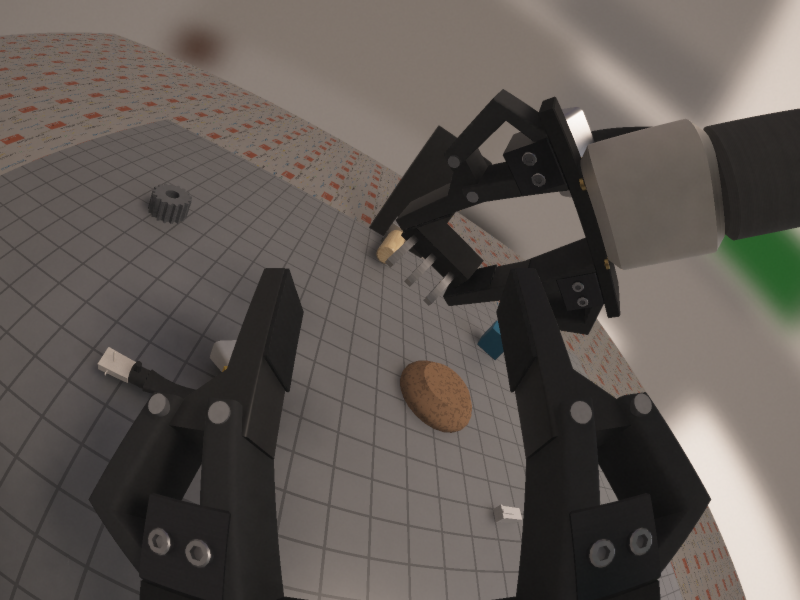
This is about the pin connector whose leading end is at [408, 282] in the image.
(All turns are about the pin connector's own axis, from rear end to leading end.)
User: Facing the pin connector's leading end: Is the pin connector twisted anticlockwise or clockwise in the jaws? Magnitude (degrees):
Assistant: Anticlockwise, 25 degrees
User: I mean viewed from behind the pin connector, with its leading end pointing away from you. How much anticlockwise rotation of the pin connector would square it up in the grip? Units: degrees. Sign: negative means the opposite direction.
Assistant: +25
